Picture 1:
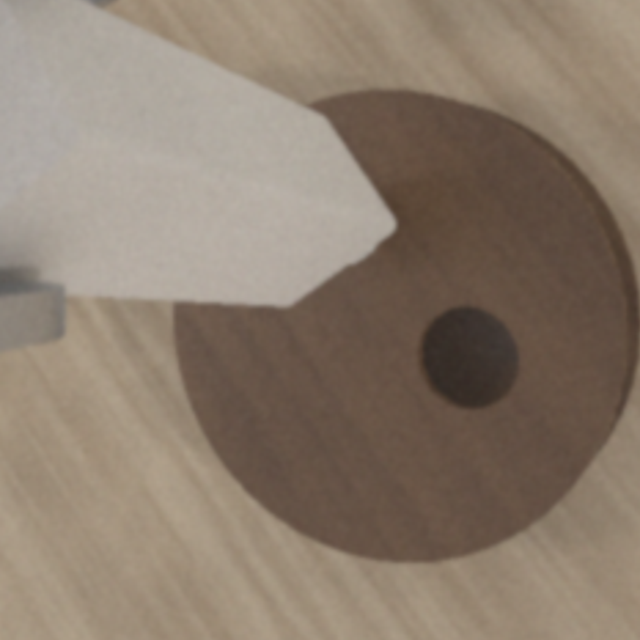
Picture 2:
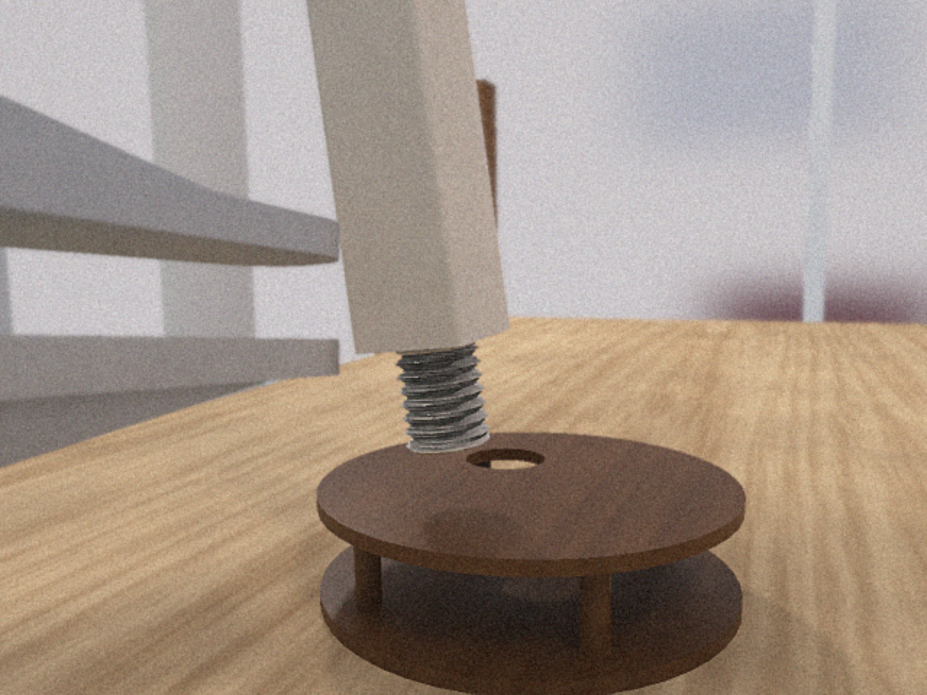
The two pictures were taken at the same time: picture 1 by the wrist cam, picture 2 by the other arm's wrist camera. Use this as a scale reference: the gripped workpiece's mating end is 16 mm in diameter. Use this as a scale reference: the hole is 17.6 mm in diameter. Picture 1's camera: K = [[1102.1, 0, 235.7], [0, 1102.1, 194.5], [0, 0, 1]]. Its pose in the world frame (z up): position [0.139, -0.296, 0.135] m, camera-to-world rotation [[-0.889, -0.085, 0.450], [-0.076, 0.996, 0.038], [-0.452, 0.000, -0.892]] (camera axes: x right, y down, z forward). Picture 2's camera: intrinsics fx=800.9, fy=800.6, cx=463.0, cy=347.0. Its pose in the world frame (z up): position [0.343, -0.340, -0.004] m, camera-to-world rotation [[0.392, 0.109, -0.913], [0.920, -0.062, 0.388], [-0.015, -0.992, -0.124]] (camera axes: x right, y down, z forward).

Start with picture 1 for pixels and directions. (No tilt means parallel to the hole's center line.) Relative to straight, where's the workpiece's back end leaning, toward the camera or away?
It's leaning toward the camera.
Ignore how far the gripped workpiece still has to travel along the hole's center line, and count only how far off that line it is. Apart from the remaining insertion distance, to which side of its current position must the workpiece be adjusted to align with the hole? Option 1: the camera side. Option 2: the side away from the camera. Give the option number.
1
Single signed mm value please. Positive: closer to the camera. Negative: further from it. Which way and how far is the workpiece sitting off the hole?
-12
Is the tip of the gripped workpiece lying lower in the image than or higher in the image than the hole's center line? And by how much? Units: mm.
28 mm higher
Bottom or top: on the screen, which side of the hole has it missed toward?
top
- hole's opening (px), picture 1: [467, 358]
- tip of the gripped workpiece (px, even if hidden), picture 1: [340, 220]
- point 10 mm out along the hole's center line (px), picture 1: [451, 366]
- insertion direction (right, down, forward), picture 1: [0.45, 0.00, 0.89]
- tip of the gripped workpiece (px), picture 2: [449, 444]
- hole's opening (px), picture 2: [505, 458]
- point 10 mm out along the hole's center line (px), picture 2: [505, 414]
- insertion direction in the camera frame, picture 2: [0.01, 0.99, 0.12]
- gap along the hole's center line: 10 mm
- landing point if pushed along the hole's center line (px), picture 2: [450, 497]
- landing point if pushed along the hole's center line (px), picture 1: [361, 219]
